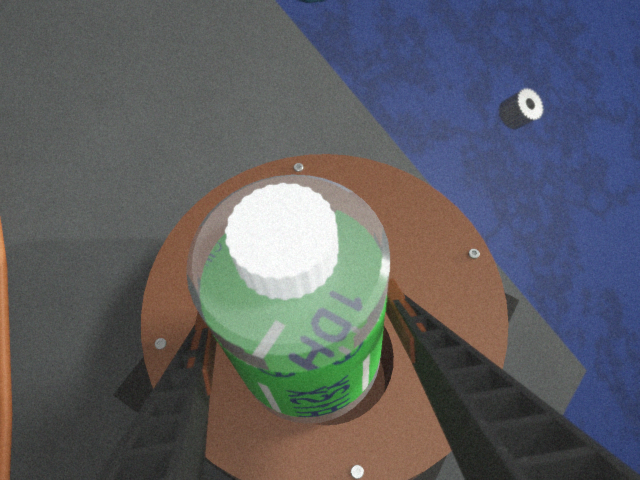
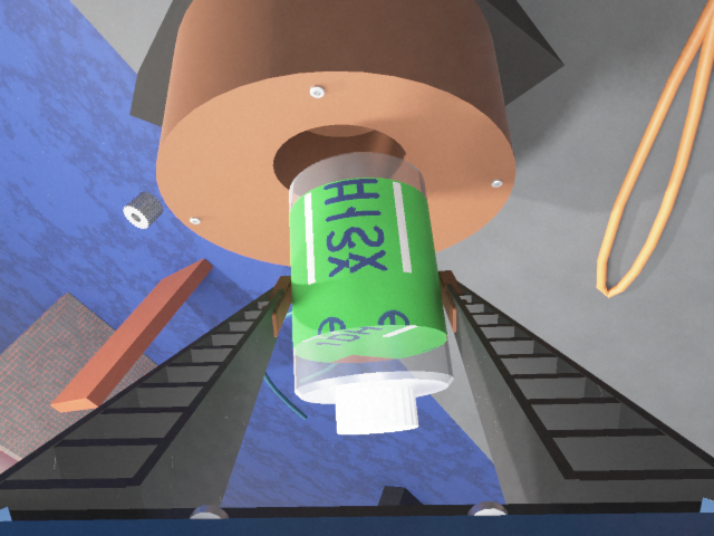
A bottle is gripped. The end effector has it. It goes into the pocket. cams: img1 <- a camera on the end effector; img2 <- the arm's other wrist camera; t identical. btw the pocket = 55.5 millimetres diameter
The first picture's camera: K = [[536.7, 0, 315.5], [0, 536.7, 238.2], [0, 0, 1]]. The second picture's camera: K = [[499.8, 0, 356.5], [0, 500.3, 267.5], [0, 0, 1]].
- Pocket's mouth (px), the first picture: (325, 354)
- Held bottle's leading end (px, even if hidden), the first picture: (310, 353)
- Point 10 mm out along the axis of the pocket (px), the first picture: (325, 347)
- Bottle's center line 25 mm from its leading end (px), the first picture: (304, 329)
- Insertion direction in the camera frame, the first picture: [0.02, 0.49, 0.87]
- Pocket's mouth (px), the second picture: (341, 169)
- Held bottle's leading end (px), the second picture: (356, 188)
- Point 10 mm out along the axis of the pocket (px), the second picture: (341, 190)
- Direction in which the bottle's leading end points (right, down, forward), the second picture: [-0.08, -0.92, 0.38]
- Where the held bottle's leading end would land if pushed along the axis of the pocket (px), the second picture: (356, 166)
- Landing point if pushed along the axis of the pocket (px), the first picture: (311, 361)
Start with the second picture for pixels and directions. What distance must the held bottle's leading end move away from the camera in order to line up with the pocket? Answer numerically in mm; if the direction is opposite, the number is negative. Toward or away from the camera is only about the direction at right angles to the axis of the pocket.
2
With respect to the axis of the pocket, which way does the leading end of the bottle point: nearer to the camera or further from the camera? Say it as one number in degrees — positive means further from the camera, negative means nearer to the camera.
-1
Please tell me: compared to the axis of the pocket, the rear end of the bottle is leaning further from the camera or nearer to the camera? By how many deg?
1° further
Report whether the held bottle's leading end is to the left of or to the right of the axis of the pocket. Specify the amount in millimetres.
6 mm right
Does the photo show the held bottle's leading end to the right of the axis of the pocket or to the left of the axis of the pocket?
Right
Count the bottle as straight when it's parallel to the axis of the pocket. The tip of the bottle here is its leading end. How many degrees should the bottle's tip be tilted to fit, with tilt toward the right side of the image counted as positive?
3°
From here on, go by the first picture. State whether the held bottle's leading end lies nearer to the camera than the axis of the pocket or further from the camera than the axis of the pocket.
Nearer
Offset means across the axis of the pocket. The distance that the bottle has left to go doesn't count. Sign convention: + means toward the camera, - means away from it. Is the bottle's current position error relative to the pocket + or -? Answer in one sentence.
The error is +.
